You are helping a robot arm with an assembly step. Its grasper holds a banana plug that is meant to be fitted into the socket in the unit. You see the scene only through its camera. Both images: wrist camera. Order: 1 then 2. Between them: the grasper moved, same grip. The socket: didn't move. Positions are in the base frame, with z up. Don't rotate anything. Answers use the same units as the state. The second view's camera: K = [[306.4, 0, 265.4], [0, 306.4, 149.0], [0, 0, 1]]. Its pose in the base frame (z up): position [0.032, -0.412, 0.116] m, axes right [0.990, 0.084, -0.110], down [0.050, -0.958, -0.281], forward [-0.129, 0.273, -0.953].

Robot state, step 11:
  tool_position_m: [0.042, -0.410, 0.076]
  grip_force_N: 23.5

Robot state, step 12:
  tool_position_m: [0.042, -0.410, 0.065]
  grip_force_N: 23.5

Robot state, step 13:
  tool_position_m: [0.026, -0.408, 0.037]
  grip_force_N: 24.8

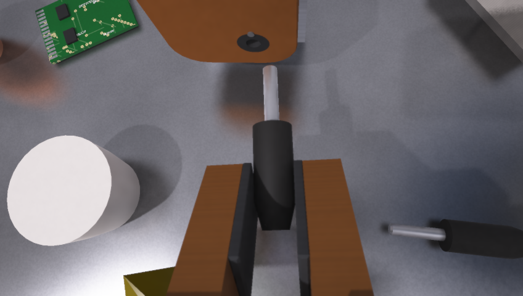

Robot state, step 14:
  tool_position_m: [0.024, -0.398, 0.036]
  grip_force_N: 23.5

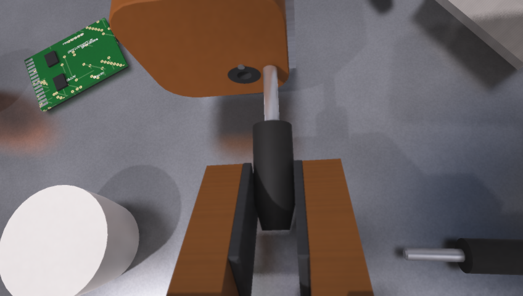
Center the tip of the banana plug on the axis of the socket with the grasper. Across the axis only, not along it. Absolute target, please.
[0.016, -0.399, 0.032]
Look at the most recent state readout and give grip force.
23.5 N
